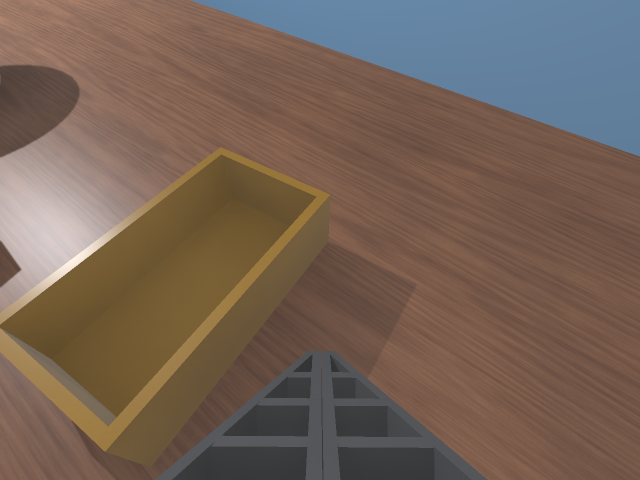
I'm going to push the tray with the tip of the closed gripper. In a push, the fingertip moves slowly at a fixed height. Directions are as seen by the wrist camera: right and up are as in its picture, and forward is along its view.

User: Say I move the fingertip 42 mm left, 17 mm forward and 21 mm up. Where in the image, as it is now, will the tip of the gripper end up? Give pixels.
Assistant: (211, 288)

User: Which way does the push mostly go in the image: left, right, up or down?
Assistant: left

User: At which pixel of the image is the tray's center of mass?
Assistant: (195, 281)

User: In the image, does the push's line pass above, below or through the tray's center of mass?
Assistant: Through it

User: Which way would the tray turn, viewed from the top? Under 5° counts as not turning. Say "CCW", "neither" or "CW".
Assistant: neither

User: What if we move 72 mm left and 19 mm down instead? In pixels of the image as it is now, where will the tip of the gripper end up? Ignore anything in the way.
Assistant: (109, 414)

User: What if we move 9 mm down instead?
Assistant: (321, 384)
